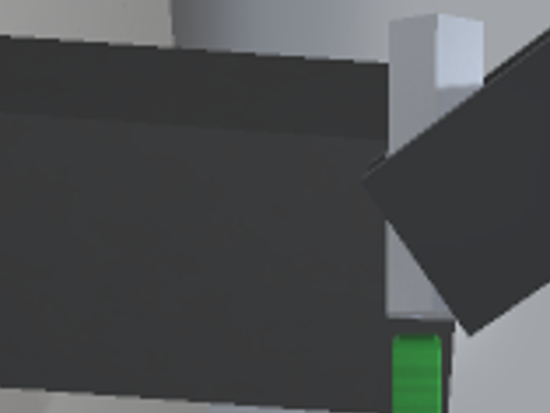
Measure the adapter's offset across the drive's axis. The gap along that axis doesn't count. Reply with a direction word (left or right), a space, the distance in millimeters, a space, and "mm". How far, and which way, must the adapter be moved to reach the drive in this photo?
left 2 mm

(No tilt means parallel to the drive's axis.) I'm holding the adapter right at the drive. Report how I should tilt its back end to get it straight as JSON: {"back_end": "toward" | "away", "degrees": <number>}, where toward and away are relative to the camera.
{"back_end": "toward", "degrees": 14}

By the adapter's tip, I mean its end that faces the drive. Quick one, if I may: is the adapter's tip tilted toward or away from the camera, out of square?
Toward

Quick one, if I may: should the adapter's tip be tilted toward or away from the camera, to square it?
Away
